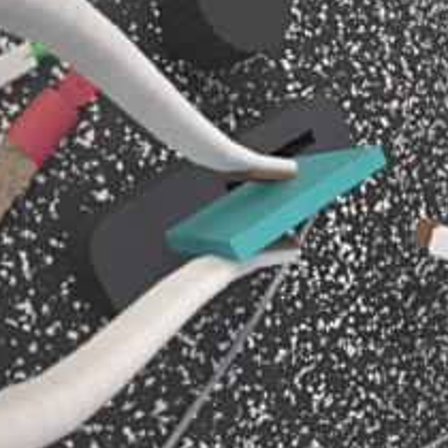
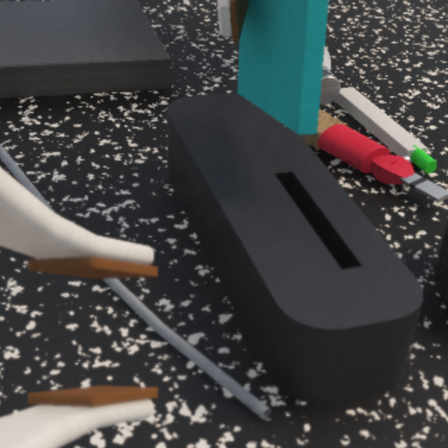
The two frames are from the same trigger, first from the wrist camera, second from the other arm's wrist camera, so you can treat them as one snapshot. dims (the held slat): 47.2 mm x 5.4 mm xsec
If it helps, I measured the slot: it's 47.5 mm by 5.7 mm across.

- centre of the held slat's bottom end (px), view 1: [231, 202]
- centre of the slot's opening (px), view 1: [273, 160]
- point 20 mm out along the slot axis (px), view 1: [311, 153]
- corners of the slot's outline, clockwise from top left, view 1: [223, 182], [310, 128], [316, 142], [230, 197]
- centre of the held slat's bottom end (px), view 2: [274, 112]
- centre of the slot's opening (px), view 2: [315, 216]
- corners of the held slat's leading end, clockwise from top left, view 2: [237, 93], [253, 93], [317, 134], [298, 135]
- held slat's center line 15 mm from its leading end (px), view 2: [277, 57]
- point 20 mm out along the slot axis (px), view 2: [324, 148]
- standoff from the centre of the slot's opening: 0.0139 m
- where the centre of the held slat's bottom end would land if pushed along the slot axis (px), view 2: [270, 156]
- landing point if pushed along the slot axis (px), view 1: [206, 204]

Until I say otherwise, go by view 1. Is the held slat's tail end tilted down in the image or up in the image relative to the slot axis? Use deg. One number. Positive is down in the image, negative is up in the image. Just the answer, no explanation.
0.8

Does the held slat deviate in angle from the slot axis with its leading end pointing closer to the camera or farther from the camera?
farther

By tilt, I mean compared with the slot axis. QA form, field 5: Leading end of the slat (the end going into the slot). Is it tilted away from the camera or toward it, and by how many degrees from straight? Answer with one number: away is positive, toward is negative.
11.6°

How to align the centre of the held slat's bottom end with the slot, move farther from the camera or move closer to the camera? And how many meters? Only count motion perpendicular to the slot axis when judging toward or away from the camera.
0.0313 m farther

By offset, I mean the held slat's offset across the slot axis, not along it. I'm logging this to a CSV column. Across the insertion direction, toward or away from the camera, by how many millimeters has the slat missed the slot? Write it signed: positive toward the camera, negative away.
31.3

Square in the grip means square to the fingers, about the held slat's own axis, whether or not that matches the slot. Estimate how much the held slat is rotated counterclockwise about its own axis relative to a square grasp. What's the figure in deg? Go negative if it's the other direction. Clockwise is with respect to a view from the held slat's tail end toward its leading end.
29.5

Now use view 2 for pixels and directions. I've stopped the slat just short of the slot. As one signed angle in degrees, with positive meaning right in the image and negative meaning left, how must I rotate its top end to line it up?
1.9°

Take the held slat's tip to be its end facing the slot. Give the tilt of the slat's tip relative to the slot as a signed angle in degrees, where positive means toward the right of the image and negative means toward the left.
+1.9°

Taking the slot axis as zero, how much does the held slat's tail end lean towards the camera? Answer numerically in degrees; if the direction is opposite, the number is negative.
-11.5

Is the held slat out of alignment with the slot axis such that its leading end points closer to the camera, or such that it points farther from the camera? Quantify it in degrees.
11.5° closer
